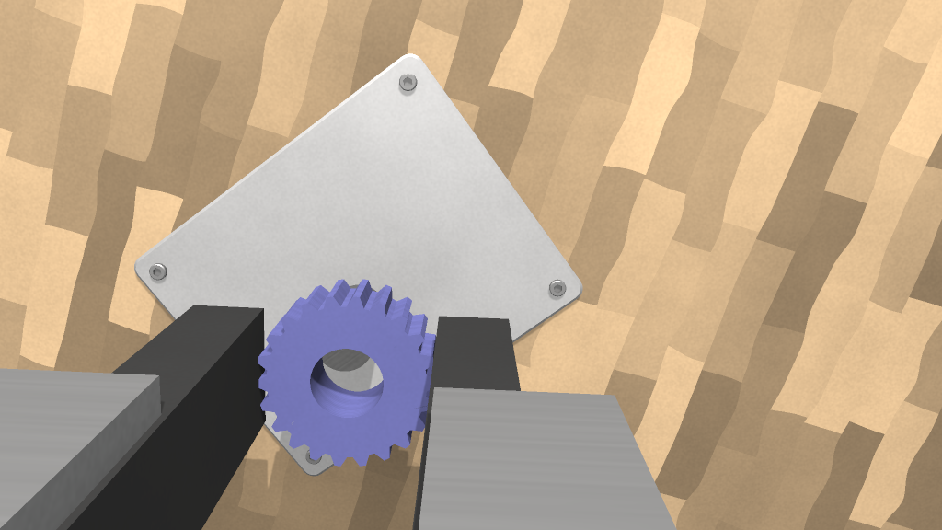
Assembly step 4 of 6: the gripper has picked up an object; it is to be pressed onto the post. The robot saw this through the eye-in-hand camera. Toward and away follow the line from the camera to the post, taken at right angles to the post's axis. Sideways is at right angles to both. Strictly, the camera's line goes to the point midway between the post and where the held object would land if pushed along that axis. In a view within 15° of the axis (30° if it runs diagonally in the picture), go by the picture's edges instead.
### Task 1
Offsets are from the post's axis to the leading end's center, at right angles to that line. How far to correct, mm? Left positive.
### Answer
4 mm
